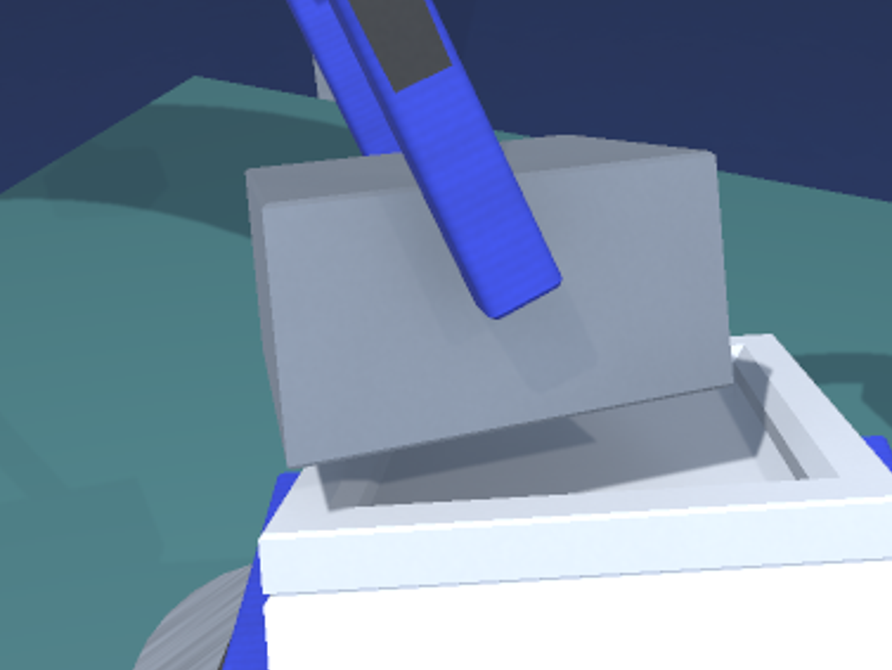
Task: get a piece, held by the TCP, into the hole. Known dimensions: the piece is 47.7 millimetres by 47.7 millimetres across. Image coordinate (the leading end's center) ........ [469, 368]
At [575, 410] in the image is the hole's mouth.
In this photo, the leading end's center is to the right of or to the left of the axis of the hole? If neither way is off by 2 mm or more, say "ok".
Left
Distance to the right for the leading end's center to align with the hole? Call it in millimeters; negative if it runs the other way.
13.0
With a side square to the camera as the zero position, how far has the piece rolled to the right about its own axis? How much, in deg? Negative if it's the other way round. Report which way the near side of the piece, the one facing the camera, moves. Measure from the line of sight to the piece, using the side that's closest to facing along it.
12
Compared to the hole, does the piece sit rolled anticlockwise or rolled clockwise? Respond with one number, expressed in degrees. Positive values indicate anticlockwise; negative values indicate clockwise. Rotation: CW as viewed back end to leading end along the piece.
18
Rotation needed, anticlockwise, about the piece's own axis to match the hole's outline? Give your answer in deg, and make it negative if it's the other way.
-18
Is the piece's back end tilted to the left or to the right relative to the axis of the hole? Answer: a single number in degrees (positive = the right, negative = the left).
-1
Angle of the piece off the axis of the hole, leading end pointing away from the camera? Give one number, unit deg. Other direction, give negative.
1
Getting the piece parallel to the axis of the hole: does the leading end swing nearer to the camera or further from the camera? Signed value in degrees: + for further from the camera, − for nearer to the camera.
-1
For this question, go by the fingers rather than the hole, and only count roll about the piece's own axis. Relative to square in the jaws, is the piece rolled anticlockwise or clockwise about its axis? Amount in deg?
2 deg anticlockwise
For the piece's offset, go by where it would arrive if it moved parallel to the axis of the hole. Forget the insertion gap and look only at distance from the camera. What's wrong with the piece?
Too close to the camera.
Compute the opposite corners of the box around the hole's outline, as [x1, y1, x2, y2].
[350, 348, 815, 499]
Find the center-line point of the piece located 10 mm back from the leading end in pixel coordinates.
[462, 288]
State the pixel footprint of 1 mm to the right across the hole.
7.8
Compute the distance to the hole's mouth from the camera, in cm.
13.8 cm
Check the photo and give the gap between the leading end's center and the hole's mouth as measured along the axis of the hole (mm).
7.4
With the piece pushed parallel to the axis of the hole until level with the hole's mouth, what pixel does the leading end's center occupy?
[473, 426]
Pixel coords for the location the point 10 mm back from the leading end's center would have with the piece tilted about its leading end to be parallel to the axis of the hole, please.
[463, 288]
